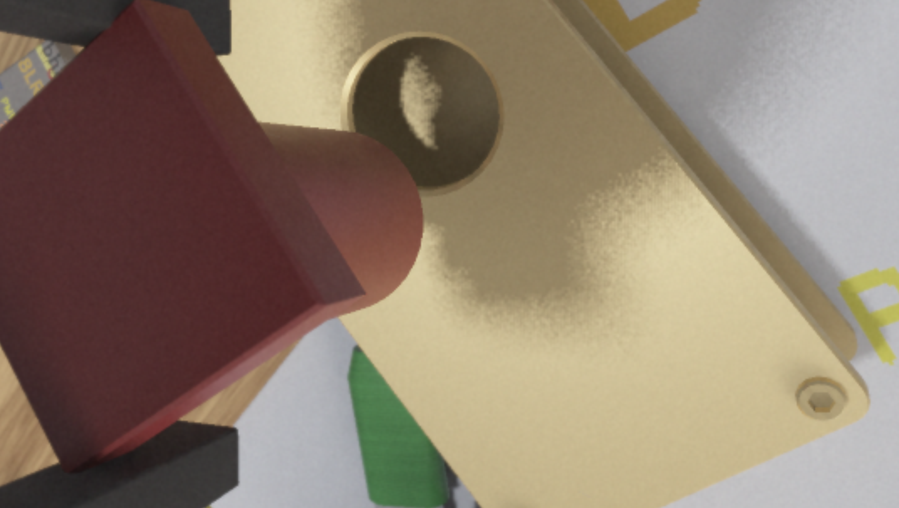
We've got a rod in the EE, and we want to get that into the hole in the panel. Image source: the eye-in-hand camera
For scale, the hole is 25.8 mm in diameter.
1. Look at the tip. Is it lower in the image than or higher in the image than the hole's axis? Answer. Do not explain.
Lower
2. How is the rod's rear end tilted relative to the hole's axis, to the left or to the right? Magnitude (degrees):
Left, 2°
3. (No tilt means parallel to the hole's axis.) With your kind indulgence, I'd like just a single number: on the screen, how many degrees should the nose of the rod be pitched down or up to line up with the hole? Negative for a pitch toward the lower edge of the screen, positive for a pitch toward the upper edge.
+12°
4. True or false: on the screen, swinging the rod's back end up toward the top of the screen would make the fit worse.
True
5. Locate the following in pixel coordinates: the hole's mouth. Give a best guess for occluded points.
(418, 115)
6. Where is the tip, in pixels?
(334, 221)
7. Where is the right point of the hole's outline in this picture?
(497, 123)
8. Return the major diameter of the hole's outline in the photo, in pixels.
156 px
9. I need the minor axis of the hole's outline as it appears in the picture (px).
150 px
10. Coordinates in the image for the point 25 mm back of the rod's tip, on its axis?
(249, 230)
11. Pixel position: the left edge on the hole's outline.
(345, 109)
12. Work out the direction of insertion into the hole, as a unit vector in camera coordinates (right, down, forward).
[0.48, -0.24, 0.84]
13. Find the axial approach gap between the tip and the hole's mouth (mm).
36.7 mm
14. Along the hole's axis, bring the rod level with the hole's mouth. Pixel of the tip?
(414, 165)
